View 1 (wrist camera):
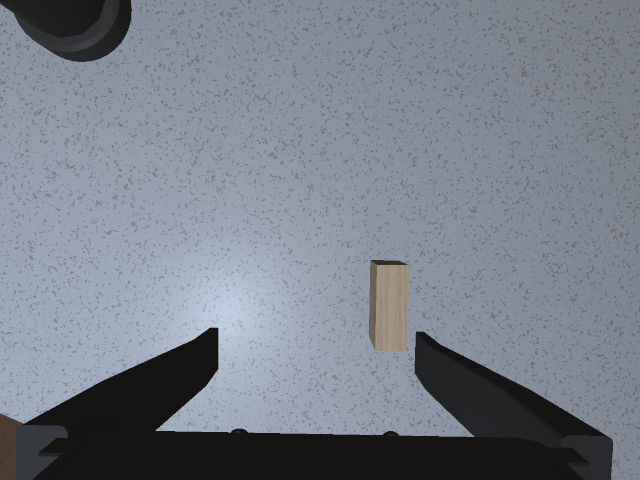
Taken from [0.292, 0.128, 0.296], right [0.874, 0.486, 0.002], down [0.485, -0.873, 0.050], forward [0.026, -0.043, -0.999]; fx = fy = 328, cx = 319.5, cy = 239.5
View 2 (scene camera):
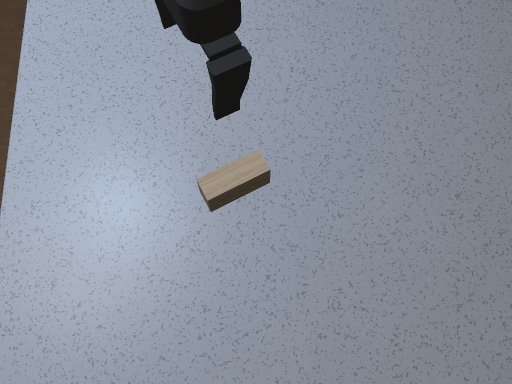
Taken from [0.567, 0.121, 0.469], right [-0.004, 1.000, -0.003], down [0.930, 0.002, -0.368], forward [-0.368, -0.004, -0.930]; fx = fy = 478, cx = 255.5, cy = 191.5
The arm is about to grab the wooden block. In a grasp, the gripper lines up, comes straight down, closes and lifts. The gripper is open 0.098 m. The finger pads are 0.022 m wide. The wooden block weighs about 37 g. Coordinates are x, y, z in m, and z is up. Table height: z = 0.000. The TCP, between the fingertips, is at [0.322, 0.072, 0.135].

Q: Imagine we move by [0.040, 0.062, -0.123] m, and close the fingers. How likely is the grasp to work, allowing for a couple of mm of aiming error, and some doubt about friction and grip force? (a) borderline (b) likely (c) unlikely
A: b

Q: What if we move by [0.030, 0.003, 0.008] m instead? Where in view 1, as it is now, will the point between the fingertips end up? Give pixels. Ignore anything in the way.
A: [374, 382]

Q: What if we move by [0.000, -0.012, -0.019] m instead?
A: [306, 355]

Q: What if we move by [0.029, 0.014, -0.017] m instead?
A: [376, 341]

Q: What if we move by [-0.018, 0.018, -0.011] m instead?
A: [303, 297]

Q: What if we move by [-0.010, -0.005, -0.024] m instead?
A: [297, 334]

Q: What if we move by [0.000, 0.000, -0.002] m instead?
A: [316, 349]

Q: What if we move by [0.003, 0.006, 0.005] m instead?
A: [326, 346]

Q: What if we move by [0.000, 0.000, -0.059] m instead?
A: [317, 317]
